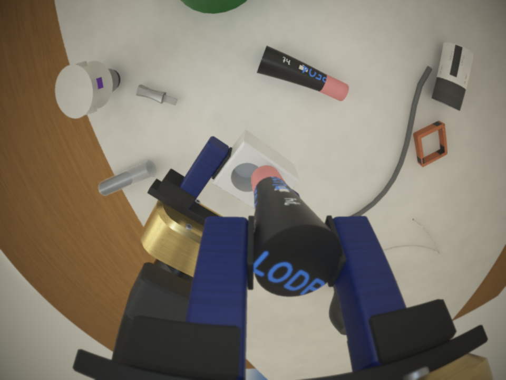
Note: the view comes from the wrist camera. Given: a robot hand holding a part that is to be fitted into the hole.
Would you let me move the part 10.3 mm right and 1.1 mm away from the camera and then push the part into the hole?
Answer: Not yet. That move goes the wrong way. Tilt the part's rear end 4° left and 10° away from the camera, pivoting on its tip. Shift the part 10.3 mm left and 1.1 mm away from the camera. Then push it straight in.
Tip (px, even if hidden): (265,179)
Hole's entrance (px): (247,177)
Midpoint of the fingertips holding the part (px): (288,230)
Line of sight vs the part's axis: 19°
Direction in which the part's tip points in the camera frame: [-0.07, -0.34, 0.94]
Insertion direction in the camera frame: [0.00, -0.51, 0.86]
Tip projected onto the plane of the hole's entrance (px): (265,175)
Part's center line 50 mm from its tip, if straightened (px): (271,243)
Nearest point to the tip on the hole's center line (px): (247,181)
